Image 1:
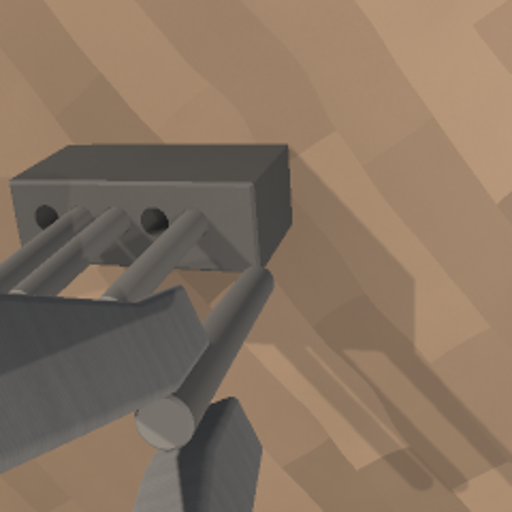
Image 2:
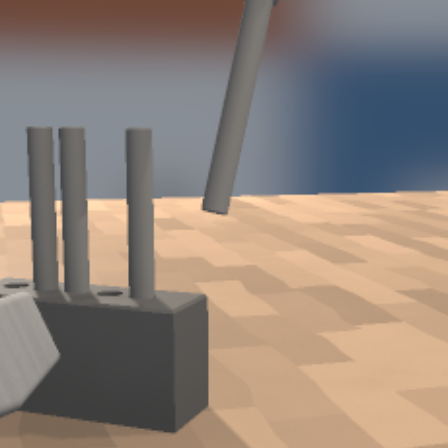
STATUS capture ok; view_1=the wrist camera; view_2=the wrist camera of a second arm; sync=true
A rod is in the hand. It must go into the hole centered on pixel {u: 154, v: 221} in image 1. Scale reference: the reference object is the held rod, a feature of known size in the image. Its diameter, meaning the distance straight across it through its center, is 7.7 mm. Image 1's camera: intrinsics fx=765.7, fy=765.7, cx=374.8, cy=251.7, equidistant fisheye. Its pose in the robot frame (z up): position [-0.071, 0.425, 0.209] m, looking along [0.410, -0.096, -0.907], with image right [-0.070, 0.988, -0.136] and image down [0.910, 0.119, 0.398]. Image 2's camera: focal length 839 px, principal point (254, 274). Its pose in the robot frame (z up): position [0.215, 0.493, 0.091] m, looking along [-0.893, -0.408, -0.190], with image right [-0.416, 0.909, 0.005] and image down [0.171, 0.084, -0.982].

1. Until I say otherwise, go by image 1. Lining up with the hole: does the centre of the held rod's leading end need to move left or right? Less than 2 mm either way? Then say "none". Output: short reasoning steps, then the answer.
Leading end at (257, 282), hole at (154, 221)
Gap along the axis ≈ 26.8 mm
Pushed straight in, it lands at (286, 236)
Its miss has a component of 131.7 px right
Scale that way ≈ 3.67 px/mm
Offset = 131.7 / 3.67 = 35.9 mm
Final answer: Left
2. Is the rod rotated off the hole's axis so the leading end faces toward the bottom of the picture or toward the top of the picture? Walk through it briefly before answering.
Leading end at (257, 282)
50 mm back along its center line: (210, 352)
If it were straight, that would be at (176, 413)
The difference has a component of 59.6 px toward the top of the picture
At about 5.21 px/mm, that's 59.6 / 5.21 = 11.4 mm
Its back end leans asin(11.4 / 50) = 13° that way, so its leading end points toward the bottom of the picture
Final answer: Down
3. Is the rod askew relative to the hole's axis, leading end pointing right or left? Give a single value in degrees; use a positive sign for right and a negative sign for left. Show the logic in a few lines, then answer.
Leading end at (257, 282)
50 mm back along its center line: (210, 352)
If it were straight, that would be at (176, 413)
The difference has a component of 38.4 px right
At about 5.79 px/mm, that's 38.4 / 5.79 = 6.6 mm
Its back end leans asin(6.6 / 50) = 8° that way, so its leading end points left
Final answer: -8
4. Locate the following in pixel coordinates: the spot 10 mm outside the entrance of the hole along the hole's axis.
(139, 236)
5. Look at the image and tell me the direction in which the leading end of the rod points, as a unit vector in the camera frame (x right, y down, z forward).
[0.00, -0.18, 0.98]
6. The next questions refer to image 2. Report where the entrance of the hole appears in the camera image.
(109, 293)
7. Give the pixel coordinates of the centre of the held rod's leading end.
(214, 212)
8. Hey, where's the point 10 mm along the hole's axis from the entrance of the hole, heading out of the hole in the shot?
(108, 261)
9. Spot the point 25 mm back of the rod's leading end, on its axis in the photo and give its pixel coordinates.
(232, 126)
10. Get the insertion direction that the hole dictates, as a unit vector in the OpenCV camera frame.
[-0.01, 0.98, 0.19]
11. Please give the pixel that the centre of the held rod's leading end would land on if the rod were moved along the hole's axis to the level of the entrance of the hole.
(214, 304)
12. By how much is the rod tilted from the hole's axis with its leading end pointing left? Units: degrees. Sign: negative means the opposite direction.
13
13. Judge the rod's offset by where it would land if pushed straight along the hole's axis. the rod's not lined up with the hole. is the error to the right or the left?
to the right
